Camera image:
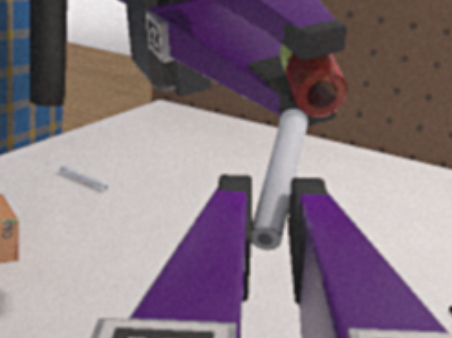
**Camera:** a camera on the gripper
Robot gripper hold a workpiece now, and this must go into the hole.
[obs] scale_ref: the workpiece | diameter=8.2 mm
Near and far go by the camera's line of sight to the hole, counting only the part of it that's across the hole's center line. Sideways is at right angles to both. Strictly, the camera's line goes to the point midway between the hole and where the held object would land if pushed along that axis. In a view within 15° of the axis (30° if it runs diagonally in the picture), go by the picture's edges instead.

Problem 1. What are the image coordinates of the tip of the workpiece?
(293, 121)
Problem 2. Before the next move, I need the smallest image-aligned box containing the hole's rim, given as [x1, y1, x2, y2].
[306, 80, 337, 108]
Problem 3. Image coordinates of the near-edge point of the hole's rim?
(317, 81)
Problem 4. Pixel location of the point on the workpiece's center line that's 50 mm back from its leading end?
(267, 230)
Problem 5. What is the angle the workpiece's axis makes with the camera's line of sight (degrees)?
33°
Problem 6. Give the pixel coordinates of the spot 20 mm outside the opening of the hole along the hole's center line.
(337, 130)
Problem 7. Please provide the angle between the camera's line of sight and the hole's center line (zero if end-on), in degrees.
33°
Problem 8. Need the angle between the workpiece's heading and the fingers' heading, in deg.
19°
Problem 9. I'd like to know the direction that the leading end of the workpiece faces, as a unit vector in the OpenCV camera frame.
[0.21, -0.66, 0.72]
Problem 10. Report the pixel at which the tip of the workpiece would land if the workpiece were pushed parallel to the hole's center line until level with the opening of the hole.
(290, 110)
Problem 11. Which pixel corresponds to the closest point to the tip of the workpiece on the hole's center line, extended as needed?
(326, 105)
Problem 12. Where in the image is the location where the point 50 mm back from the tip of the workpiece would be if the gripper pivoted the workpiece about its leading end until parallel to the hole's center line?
(331, 229)
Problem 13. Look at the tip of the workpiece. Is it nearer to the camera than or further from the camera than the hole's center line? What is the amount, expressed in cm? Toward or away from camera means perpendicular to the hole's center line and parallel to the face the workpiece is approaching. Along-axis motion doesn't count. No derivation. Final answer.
Further, 0.08 cm
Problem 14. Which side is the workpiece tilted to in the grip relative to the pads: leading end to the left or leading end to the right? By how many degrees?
Right, 9°
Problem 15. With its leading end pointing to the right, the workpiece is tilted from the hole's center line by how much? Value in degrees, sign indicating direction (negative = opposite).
17
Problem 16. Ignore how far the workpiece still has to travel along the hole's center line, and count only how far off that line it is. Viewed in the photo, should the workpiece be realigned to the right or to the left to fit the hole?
Right
